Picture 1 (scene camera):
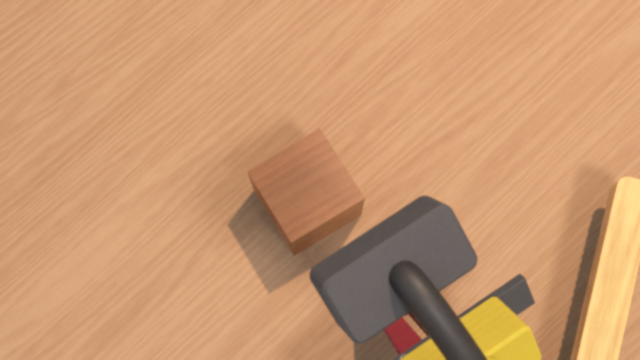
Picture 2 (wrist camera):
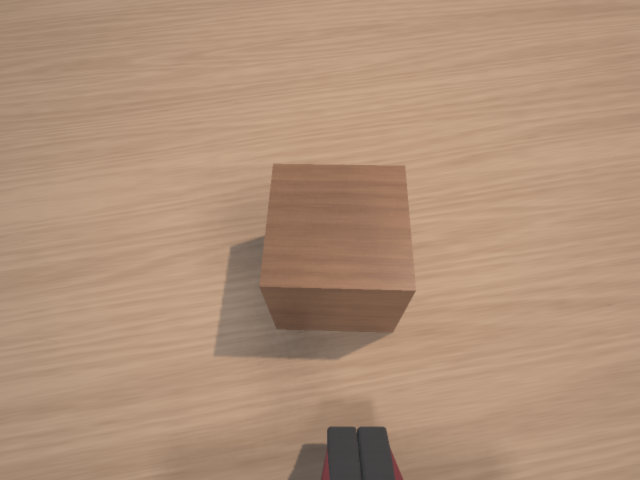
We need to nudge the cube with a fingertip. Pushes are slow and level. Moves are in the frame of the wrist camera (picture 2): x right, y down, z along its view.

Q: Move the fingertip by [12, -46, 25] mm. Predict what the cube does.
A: It slides, and turns counterclockwise by about 15° (seen from above).

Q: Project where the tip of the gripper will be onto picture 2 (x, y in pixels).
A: [381, 292]
